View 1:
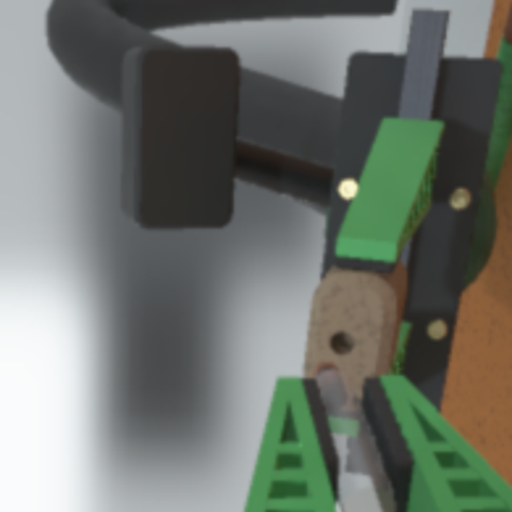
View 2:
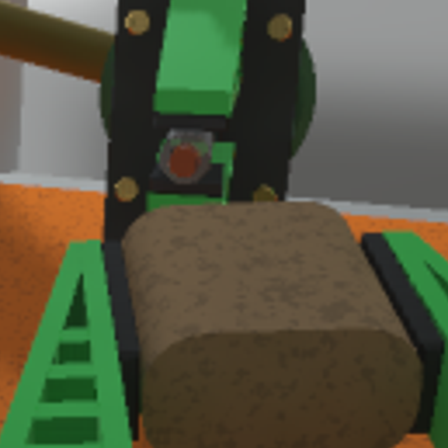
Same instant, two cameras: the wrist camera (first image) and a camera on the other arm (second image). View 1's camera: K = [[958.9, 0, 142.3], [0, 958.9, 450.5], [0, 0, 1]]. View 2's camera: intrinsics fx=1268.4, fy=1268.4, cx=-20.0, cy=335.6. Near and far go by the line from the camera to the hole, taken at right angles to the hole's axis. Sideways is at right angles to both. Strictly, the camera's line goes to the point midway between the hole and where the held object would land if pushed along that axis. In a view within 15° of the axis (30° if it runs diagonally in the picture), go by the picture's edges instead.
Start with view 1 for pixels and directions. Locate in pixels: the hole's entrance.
[341, 343]

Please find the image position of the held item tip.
[326, 372]

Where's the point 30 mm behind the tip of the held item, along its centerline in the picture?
[359, 478]

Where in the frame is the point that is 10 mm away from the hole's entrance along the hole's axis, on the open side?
[334, 357]

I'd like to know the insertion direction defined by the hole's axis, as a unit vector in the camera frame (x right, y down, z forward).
[0.31, -0.34, 0.89]

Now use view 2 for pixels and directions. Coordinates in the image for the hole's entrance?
[229, 248]

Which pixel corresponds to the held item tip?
[183, 163]

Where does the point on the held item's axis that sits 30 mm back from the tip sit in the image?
[190, 142]

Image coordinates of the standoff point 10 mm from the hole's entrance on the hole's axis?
[216, 209]

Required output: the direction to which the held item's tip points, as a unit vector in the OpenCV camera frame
[-0.19, 0.24, -0.95]

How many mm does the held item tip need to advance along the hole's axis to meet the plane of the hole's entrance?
26 mm

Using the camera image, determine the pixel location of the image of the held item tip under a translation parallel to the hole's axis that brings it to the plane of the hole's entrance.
[212, 254]

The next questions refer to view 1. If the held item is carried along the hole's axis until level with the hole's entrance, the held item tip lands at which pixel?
[347, 333]

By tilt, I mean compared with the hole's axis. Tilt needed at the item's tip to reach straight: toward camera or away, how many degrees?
Away, 3°

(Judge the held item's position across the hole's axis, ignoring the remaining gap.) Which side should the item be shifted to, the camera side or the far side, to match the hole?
The far side, 2 mm.

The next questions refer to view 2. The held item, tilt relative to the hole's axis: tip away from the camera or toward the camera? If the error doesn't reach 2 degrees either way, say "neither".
Toward
